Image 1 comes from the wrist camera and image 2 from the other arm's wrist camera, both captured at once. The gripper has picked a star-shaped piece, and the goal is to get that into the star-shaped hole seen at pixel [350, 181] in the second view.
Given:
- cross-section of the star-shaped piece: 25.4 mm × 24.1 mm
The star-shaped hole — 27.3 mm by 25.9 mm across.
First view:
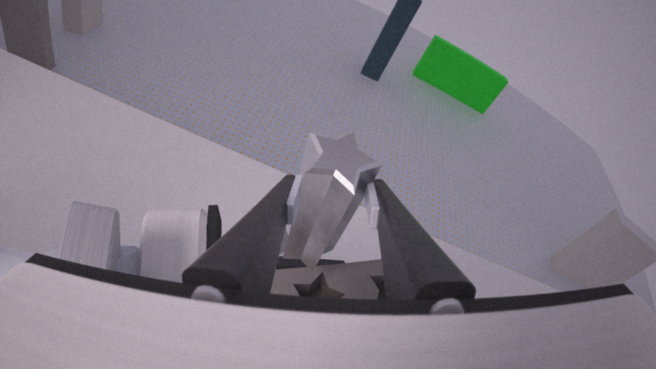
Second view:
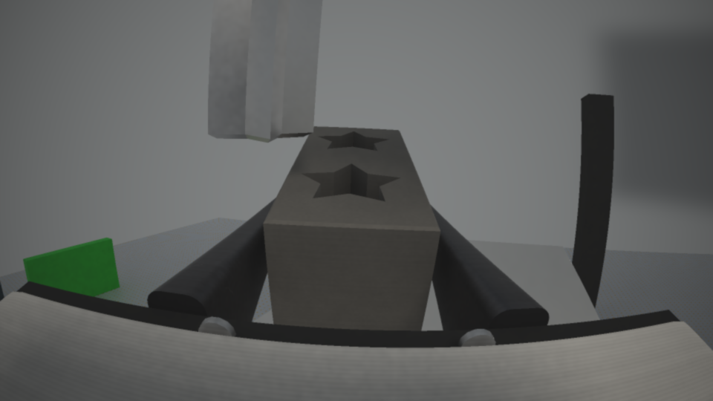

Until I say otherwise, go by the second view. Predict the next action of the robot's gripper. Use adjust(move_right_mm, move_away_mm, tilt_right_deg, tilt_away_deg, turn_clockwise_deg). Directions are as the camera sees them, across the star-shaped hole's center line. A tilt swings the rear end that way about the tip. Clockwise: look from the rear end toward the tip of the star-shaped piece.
adjust(23.0, 0.5, -3, -6, -11)
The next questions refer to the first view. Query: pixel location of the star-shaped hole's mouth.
(317, 297)
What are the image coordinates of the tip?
(305, 247)
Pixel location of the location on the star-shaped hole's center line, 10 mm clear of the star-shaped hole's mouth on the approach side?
(318, 292)
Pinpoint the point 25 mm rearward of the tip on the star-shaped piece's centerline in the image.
(314, 226)
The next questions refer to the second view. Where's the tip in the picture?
(258, 135)
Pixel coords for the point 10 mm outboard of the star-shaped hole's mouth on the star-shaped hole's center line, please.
(351, 144)
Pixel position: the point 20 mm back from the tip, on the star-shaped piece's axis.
(262, 53)
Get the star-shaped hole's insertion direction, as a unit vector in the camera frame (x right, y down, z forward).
[-0.04, 0.91, 0.42]
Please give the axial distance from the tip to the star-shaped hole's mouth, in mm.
12.6
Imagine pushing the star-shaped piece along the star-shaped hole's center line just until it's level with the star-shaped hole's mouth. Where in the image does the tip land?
(261, 183)
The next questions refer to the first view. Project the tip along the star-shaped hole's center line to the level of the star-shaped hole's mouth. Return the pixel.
(305, 256)
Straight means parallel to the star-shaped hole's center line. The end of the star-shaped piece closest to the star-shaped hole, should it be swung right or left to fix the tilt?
It should be swung right.
